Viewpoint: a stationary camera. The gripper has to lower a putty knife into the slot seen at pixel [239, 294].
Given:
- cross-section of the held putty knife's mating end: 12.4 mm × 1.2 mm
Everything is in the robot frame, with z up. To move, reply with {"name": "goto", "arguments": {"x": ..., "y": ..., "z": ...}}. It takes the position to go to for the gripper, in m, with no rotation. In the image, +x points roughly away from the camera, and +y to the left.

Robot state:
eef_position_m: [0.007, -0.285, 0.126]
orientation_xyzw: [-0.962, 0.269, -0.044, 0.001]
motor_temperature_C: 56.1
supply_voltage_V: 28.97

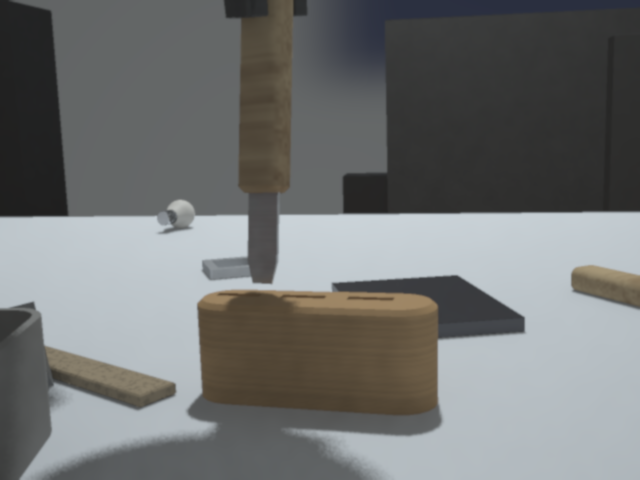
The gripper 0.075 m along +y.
{"name": "goto", "arguments": {"x": 0.007, "y": -0.210, "z": 0.126}}
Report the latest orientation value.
[-0.962, 0.269, -0.044, 0.001]
